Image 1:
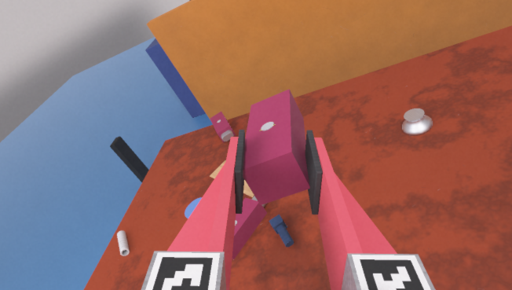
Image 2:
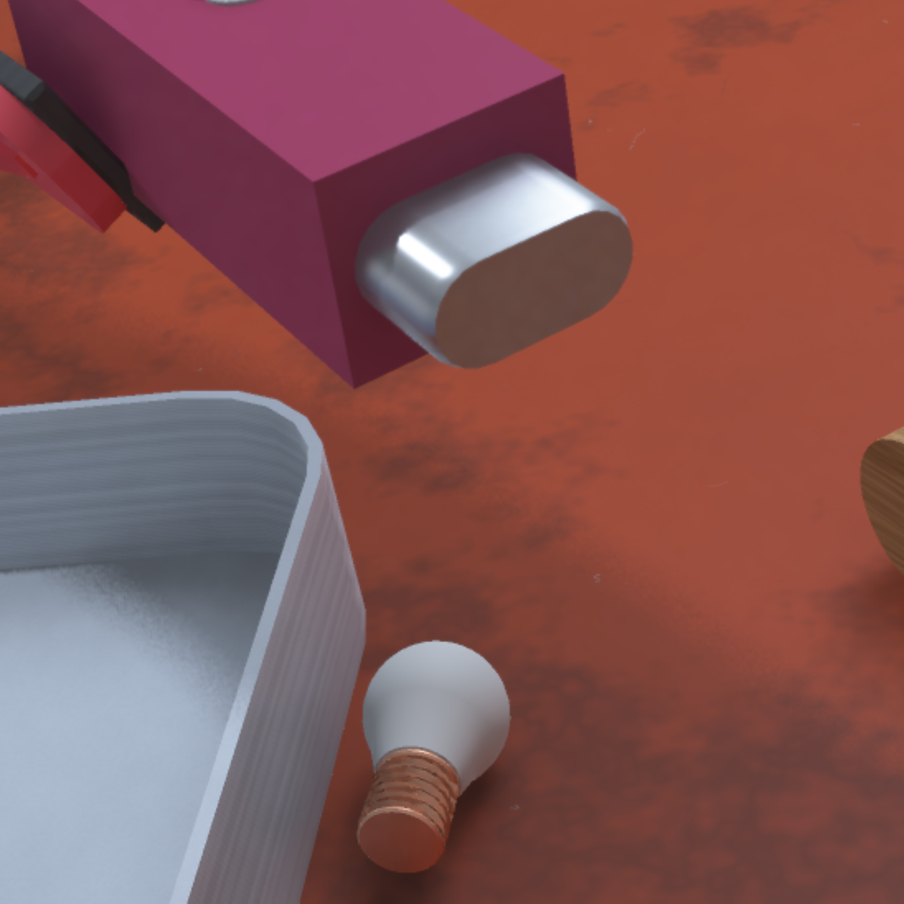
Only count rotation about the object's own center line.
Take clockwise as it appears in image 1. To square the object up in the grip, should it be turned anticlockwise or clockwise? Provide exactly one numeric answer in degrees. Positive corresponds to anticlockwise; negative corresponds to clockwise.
-26
